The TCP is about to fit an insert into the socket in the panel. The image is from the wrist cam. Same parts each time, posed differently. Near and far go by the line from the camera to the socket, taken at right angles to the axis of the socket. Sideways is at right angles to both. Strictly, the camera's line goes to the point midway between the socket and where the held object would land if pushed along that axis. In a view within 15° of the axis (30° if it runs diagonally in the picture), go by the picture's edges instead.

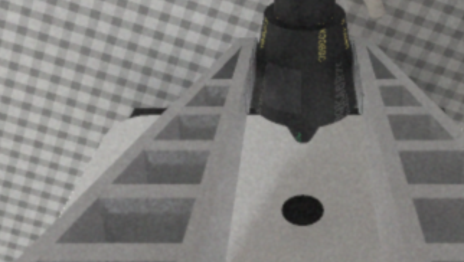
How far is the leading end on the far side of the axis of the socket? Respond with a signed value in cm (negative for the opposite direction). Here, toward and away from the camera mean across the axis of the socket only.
-0.30

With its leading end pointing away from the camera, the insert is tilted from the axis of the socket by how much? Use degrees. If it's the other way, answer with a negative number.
1.7
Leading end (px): (303, 137)

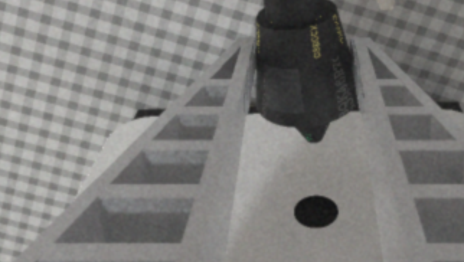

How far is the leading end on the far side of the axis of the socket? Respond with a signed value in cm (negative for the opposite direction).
0.34

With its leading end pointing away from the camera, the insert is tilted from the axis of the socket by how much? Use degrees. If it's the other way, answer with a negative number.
0.6
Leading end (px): (314, 137)

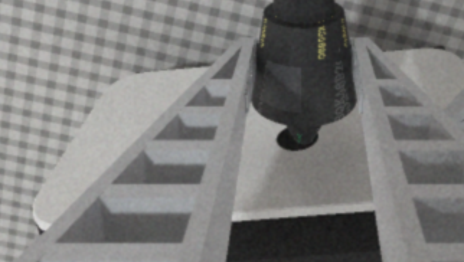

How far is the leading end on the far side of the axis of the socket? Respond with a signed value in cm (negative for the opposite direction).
-1.16
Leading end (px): (304, 139)

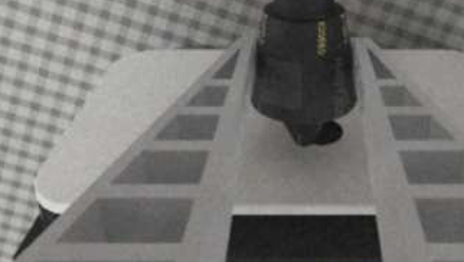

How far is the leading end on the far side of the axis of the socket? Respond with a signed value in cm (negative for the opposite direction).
-0.56

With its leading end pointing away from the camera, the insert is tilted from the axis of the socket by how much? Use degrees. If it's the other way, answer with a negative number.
-4.1
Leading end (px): (304, 141)

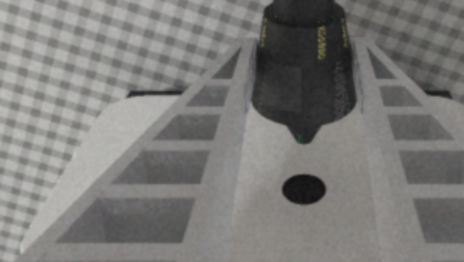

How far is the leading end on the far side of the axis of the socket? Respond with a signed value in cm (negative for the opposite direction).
0.00

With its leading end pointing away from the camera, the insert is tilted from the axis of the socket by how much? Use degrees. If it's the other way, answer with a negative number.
0.0
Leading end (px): (304, 139)

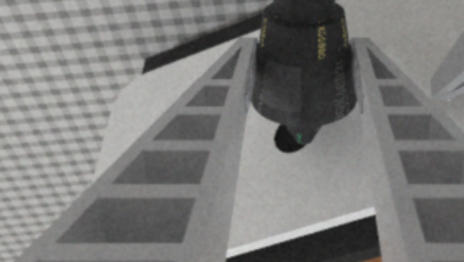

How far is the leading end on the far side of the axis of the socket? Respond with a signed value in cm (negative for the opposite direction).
-0.66

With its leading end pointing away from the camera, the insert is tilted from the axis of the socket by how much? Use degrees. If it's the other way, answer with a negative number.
-5.8
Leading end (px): (304, 139)

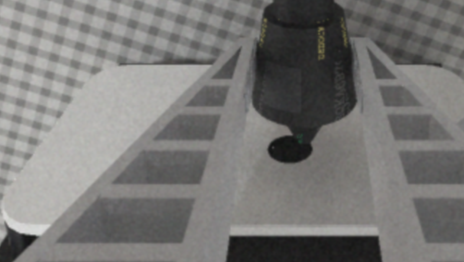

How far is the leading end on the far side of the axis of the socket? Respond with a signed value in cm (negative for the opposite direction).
-0.27

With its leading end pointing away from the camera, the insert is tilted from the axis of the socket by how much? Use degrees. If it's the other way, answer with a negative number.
0.5
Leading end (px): (304, 138)

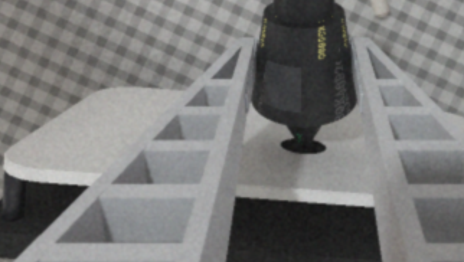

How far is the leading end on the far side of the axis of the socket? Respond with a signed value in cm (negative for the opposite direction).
-0.02

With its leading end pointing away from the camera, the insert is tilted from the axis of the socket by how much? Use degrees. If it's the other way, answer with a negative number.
17.8
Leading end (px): (304, 139)
